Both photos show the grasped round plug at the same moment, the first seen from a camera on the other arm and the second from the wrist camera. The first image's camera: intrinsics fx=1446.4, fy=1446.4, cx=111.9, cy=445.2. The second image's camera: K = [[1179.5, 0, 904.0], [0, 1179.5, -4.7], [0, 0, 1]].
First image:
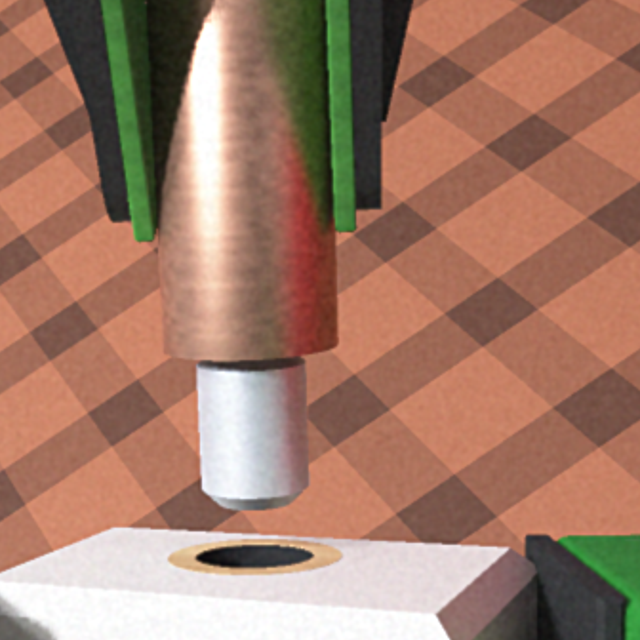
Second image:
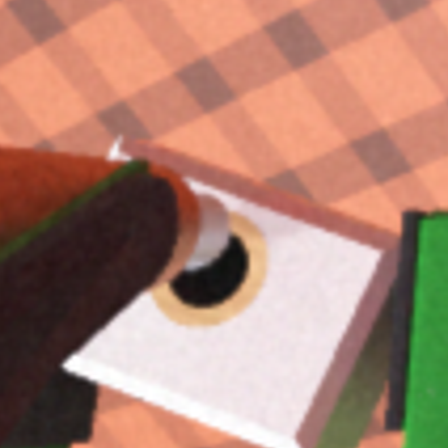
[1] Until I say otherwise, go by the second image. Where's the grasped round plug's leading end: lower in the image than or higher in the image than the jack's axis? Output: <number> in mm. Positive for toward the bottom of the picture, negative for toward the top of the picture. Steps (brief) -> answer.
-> Tip at x=198, y=229, jack at x=208, y=267
Gap along the axis ≈ 4.1 mm
Pushed straight in, it lands at x=214, y=232
Its miss has a component of 35.9 px toward the top of the picture
Scale that way ≈ 8.05 px/mm
Offset = 35.9 / 8.05 = 4.5 mm
So: -4.5

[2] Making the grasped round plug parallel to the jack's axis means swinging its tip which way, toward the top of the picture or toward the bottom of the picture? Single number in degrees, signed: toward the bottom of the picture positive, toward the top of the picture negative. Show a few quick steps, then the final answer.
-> Tip at x=198, y=229
30 mm back along its center line: x=40, y=226
If it were straight, that would be at x=45, y=204
The difference has a component of 23.1 px toward the bottom of the picture
At about 10.23 px/mm, that's 23.1 / 10.23 = 2.3 mm
Its back end leans asin(2.3 / 30) = 4° that way, so its tip points toward the top of the picture
So: 4
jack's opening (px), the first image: x=254, y=556
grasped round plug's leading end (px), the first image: x=255, y=501
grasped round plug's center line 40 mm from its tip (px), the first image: x=239, y=42
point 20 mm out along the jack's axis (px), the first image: x=246, y=327
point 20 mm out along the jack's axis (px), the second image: x=117, y=257
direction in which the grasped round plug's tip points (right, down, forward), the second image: [-0.04, 0.21, 0.98]
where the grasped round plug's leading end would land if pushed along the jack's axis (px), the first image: x=257, y=546

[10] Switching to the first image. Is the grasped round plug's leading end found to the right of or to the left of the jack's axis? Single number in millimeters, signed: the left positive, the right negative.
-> -0.3

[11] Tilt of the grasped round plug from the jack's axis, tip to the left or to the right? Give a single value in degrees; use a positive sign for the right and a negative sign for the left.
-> 0
